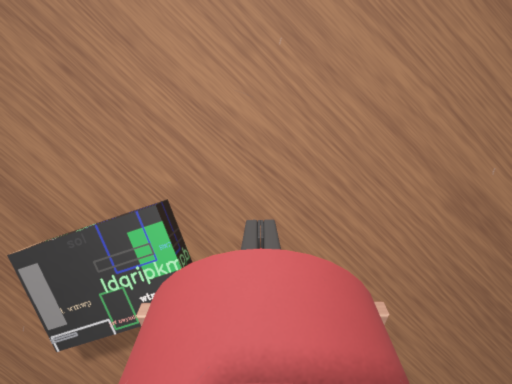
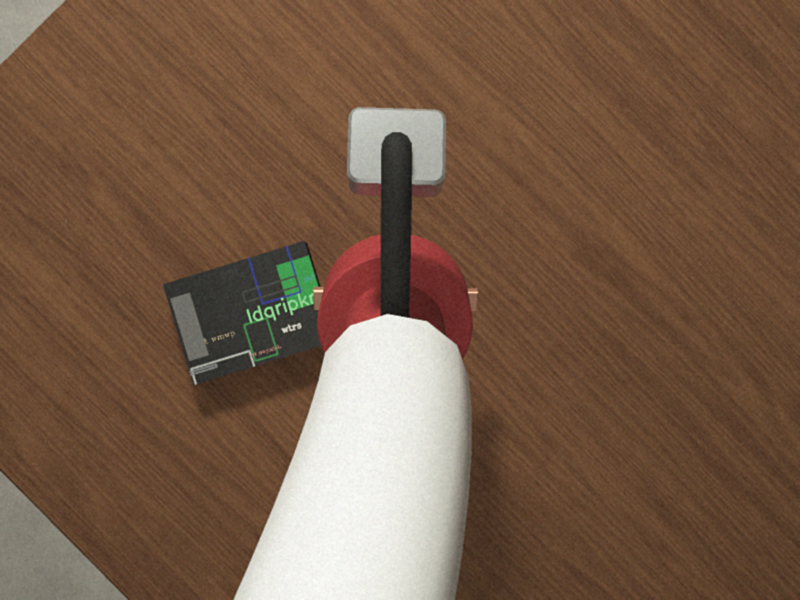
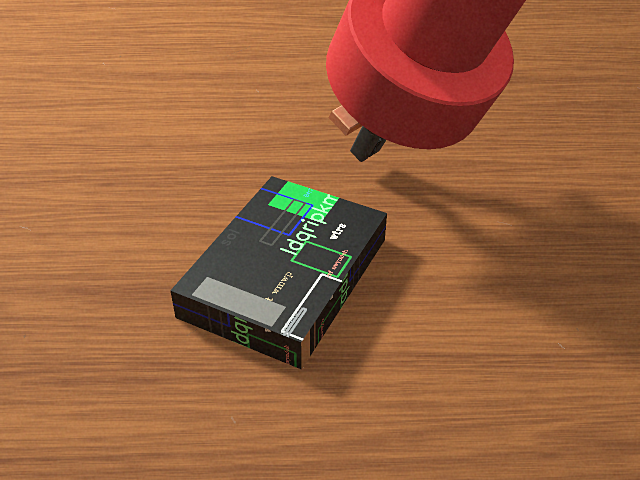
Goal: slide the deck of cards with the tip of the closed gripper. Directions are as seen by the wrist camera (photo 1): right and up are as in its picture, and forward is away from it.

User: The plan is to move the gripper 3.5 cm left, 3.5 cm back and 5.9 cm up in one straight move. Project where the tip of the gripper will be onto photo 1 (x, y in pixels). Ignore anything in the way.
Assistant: (183, 104)

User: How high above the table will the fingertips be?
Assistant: 3.9 cm

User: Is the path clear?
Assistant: Yes.
